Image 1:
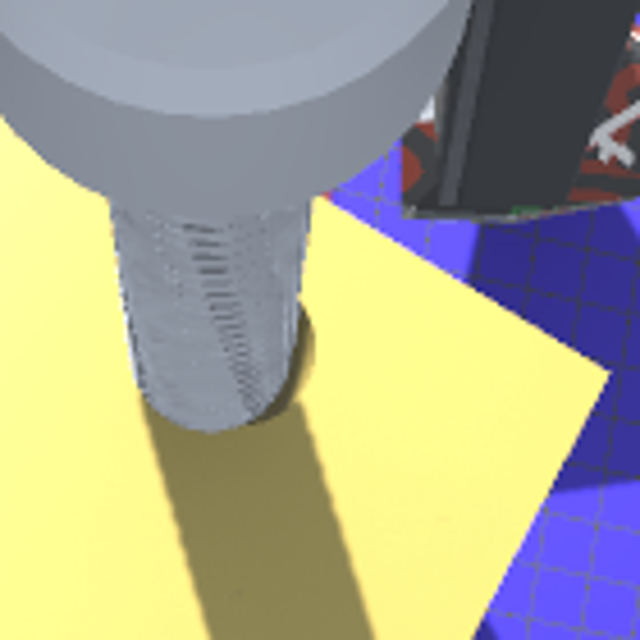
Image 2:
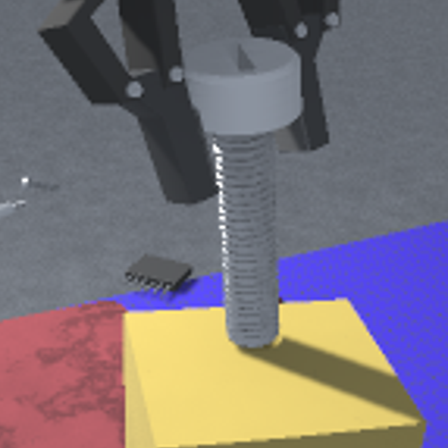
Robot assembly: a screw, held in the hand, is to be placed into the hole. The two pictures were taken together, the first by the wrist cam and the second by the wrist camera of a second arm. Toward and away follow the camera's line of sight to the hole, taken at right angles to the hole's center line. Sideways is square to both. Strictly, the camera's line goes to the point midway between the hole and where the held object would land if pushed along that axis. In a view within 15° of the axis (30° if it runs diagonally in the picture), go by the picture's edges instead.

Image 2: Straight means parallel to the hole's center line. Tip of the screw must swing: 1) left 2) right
1
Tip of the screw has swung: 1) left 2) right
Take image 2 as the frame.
2
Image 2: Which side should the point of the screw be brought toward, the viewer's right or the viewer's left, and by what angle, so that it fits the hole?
The viewer's left, 6°
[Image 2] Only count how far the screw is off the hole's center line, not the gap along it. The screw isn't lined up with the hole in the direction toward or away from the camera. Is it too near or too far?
Too near
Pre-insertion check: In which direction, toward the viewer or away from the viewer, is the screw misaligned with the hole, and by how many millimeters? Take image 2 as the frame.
Toward the viewer, 4.9 mm
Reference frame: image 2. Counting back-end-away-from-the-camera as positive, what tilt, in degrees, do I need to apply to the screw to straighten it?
7 degrees
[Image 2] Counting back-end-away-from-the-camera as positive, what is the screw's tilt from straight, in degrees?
-7 degrees
